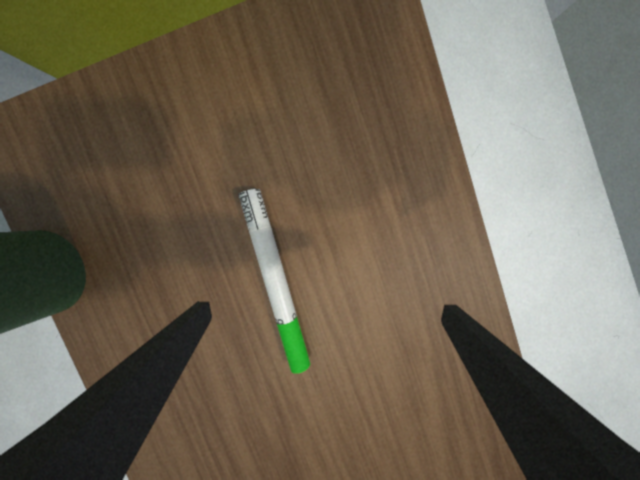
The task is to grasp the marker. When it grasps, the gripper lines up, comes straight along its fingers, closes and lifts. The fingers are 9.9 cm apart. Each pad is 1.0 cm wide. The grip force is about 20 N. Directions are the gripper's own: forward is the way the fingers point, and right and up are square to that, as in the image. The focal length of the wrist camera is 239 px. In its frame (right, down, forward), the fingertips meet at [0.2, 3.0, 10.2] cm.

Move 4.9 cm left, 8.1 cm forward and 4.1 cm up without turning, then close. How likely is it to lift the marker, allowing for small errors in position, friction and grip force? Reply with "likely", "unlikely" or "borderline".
unlikely

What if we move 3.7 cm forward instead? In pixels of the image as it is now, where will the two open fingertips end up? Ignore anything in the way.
[239, 268] and [412, 270]

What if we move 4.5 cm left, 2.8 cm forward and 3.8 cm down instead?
[168, 331] and [333, 334]

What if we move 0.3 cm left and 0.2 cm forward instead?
[206, 305] and [432, 308]

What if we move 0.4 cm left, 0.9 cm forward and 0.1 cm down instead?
[211, 297] and [424, 300]
